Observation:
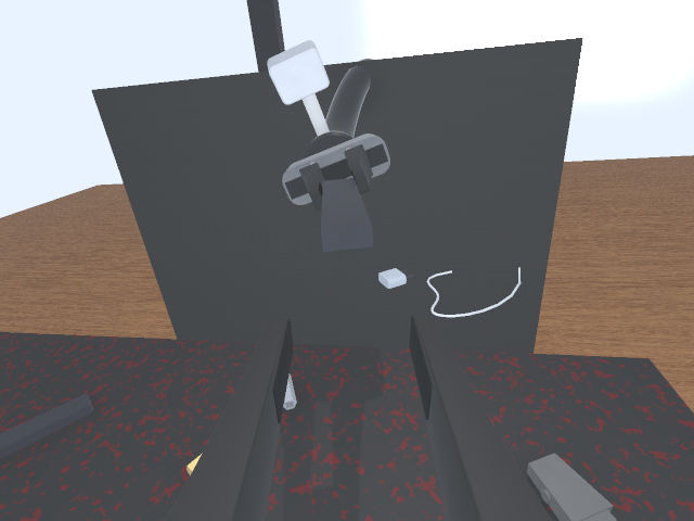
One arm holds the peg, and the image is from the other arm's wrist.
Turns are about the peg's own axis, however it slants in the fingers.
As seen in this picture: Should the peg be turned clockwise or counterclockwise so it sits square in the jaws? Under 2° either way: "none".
counterclockwise
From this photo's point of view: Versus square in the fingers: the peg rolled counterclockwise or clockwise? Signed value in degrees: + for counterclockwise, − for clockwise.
-16
